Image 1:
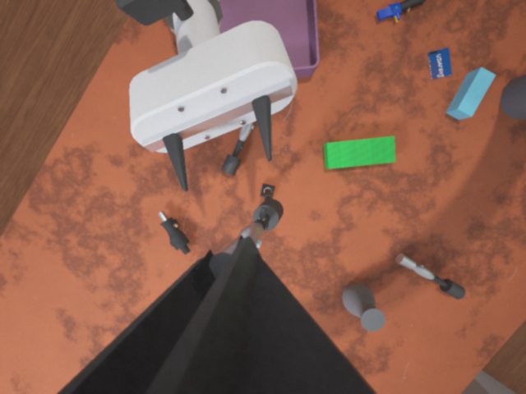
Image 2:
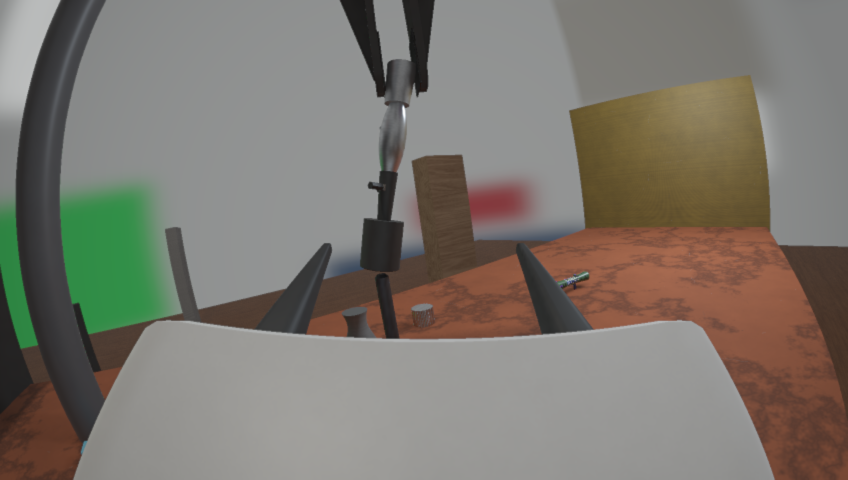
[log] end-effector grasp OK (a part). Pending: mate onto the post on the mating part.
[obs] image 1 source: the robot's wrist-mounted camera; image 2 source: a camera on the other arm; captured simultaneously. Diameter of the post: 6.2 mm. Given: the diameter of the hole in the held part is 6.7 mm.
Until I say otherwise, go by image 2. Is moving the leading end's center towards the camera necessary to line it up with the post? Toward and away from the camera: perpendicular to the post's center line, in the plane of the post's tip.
yes
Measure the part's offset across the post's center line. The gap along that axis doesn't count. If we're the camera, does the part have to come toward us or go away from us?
toward us
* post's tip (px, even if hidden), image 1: [269, 205]
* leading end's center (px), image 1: [271, 210]
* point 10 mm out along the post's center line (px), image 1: [269, 207]
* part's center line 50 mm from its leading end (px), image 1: [254, 232]
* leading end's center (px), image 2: [379, 267]
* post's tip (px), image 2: [381, 274]
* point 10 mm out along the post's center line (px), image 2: [377, 251]
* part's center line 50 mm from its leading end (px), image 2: [390, 155]
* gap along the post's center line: 2.3 mm
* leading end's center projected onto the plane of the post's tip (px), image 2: [380, 272]
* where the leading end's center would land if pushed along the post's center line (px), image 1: [271, 209]
